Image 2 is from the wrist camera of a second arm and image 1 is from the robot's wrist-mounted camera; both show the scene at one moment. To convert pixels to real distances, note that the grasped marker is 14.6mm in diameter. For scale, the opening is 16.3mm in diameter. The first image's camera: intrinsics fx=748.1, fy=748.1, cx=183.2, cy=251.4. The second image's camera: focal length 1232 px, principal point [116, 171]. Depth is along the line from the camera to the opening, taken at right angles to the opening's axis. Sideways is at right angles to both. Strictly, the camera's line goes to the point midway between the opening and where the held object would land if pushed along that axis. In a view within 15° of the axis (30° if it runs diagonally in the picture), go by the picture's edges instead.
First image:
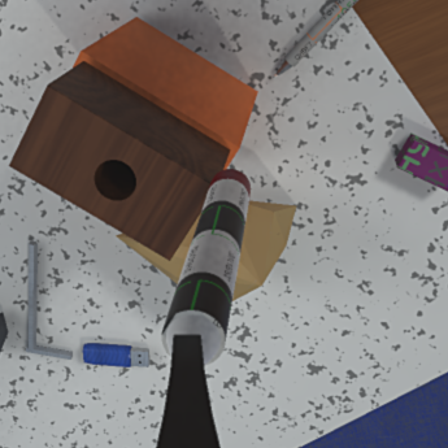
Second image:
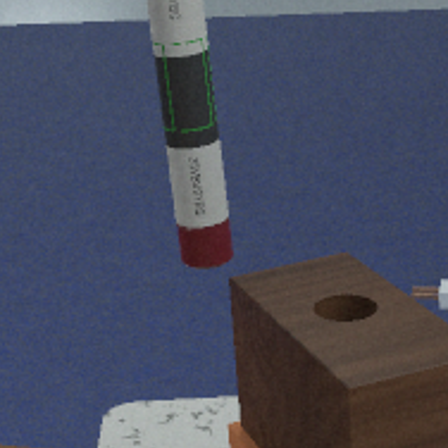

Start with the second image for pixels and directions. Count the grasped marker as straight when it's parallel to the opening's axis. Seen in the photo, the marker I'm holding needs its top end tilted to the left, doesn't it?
No
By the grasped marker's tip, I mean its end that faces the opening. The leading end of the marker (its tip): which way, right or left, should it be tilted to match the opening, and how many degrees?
Left, 2°
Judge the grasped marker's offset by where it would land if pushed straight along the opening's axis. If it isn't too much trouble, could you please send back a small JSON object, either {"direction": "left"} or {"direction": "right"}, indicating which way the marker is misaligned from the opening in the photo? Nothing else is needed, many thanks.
{"direction": "left"}
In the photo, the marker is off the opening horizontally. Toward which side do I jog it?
The right side
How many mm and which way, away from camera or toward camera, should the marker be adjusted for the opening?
25.8 mm toward the camera.
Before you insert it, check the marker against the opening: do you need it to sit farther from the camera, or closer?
Closer
